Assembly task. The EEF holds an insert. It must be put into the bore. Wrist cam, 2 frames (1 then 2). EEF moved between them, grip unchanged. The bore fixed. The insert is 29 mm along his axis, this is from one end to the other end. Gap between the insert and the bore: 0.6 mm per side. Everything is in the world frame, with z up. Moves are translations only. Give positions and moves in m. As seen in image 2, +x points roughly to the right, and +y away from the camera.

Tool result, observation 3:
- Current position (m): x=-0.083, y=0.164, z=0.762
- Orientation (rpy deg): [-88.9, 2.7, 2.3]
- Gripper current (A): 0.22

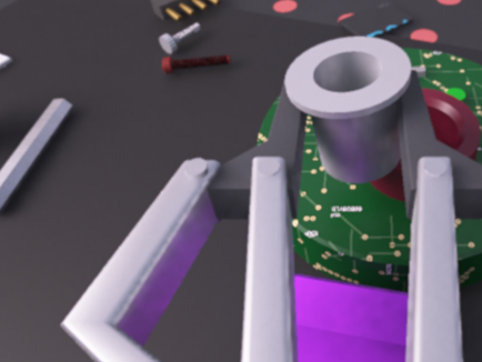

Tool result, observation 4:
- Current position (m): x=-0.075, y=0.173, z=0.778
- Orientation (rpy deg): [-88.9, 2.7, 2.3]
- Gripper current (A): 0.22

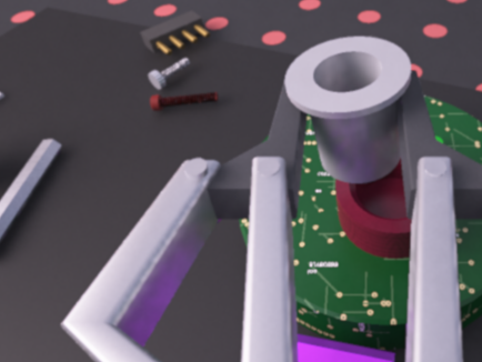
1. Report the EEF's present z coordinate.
0.778
